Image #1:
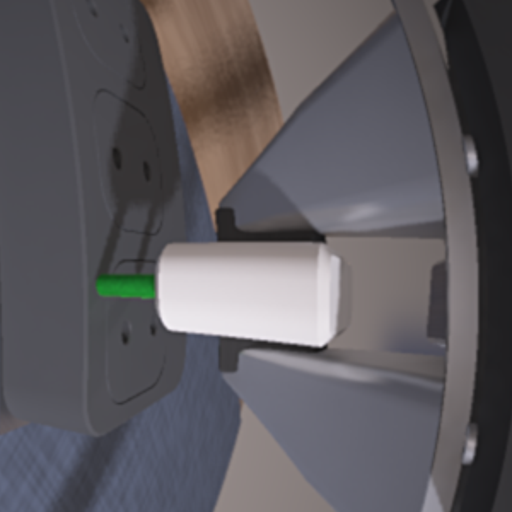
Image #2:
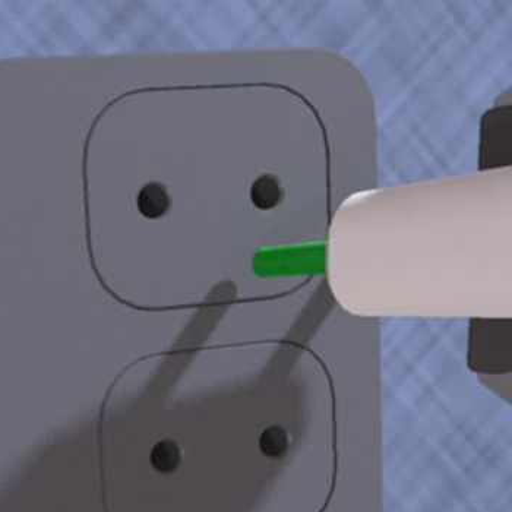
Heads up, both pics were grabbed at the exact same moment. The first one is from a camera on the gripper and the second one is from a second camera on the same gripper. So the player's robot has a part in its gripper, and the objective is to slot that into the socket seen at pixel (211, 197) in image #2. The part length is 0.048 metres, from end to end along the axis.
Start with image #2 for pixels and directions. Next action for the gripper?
Tilt the part's rear end 8° to the near side, pivoting on its tip. Move the part 11.9 mm toward the top of the picture and 14.1 mm to the near side. Then guide it straight in.
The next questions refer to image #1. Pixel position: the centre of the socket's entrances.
[141, 328]
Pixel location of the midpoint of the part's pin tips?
[124, 284]
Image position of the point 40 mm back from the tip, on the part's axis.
[302, 292]
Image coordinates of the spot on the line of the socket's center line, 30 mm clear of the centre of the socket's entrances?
[258, 338]
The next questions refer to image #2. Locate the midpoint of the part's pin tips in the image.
[308, 260]
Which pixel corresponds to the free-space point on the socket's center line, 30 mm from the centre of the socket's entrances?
[398, 150]
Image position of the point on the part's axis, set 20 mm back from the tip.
[456, 248]
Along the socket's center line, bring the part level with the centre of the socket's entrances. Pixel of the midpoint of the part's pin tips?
[299, 261]
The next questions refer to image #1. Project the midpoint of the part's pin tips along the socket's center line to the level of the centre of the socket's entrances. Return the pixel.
[117, 284]
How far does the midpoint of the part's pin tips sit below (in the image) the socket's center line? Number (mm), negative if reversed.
-9.7
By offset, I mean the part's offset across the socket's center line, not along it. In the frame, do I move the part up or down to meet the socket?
down
